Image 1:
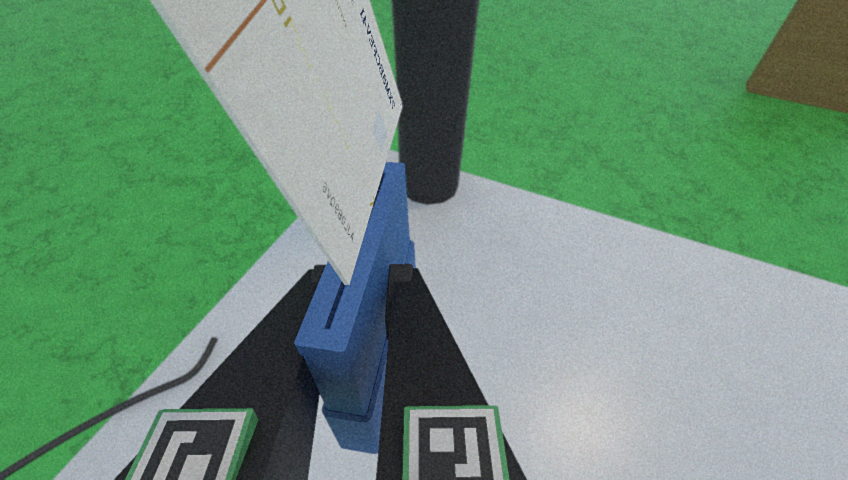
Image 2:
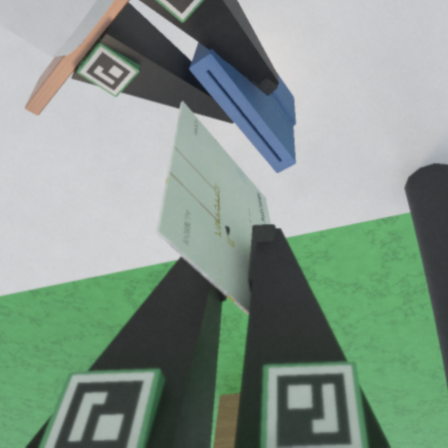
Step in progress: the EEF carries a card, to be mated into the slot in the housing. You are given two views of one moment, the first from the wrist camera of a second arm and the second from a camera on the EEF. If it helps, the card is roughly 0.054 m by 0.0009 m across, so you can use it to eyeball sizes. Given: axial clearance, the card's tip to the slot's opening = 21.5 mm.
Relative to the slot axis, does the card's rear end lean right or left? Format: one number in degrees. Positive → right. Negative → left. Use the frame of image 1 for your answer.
-12
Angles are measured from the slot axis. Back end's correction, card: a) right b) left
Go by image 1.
a
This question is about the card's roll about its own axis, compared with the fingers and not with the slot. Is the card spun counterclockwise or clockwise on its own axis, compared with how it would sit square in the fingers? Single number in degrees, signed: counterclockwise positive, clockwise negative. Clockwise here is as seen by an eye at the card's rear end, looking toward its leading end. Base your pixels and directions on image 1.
+31
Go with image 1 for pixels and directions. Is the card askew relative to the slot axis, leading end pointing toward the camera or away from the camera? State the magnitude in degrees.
1° away
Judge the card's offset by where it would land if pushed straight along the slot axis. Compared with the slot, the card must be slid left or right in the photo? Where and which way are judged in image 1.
Left
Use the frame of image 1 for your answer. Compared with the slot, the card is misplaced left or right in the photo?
Right
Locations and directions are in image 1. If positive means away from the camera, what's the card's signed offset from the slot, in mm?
-5 mm
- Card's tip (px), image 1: [378, 180]
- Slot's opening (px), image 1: [359, 237]
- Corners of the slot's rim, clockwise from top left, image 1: [380, 174], [384, 174], [330, 323], [325, 322]
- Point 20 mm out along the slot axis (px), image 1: [347, 177]
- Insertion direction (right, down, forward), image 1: [0.03, 0.68, 0.74]
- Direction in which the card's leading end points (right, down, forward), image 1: [0.23, 0.62, 0.75]
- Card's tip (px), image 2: [226, 153]
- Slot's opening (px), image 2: [247, 120]
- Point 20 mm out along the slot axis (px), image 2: [245, 145]
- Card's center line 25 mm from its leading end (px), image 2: [228, 182]
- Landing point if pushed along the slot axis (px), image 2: [230, 125]
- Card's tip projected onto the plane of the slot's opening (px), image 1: [387, 246]
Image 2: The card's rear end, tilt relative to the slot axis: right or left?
Right
